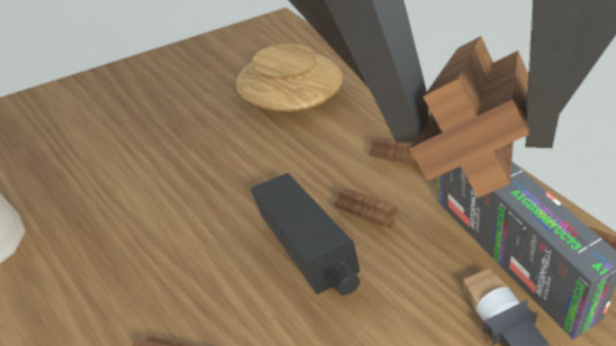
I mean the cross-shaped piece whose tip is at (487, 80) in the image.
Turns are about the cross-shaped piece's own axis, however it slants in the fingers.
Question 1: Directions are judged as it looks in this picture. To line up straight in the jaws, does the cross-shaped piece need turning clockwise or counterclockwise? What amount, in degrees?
27° clockwise

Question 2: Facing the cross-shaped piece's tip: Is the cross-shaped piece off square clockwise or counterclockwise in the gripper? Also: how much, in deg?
27° clockwise

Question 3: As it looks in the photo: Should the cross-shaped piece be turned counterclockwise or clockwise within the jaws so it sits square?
clockwise

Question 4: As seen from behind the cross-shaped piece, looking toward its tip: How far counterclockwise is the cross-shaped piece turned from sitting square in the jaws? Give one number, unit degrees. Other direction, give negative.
27
